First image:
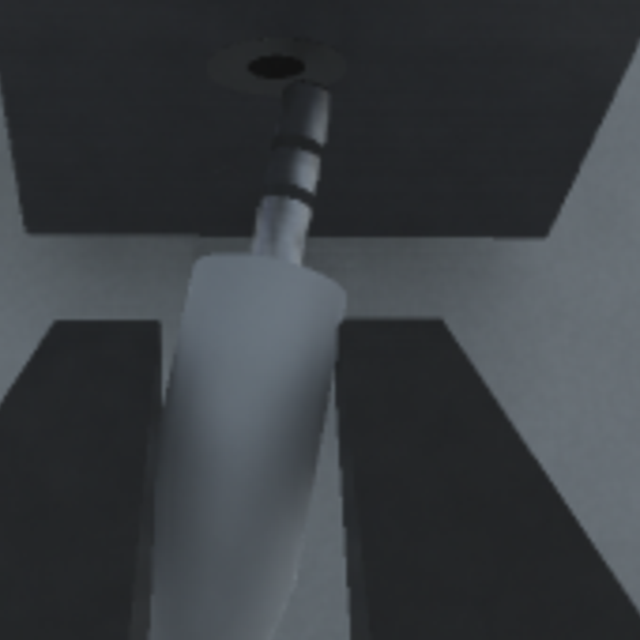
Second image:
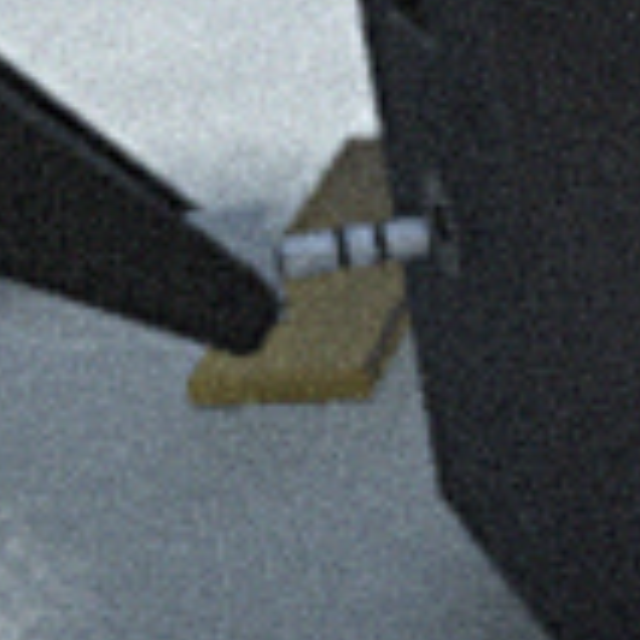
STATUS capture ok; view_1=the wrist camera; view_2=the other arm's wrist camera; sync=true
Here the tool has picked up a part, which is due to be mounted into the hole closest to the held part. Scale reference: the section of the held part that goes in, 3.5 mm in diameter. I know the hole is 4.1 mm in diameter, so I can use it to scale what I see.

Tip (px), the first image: (309, 87)
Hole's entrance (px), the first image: (276, 66)
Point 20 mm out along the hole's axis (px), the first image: (280, 355)
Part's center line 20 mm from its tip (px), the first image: (251, 373)
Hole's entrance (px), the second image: (442, 223)
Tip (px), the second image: (432, 234)
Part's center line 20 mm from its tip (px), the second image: (210, 270)
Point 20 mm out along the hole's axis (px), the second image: (227, 272)
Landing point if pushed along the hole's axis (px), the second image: (449, 230)
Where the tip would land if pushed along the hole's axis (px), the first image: (309, 66)
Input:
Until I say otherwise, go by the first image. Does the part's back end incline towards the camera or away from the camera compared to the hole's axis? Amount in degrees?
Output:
0 deg
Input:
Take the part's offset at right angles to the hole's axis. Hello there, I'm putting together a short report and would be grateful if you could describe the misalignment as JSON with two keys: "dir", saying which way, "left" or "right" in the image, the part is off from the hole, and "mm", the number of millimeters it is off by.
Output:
{"dir": "right", "mm": 2}
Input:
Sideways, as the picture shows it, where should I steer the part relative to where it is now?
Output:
Further left
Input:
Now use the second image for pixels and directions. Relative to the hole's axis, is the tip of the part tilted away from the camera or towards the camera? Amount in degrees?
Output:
11 deg towards
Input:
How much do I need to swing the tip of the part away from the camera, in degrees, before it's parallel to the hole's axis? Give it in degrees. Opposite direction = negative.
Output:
11
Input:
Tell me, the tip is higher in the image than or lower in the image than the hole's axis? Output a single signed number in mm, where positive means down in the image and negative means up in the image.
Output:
1
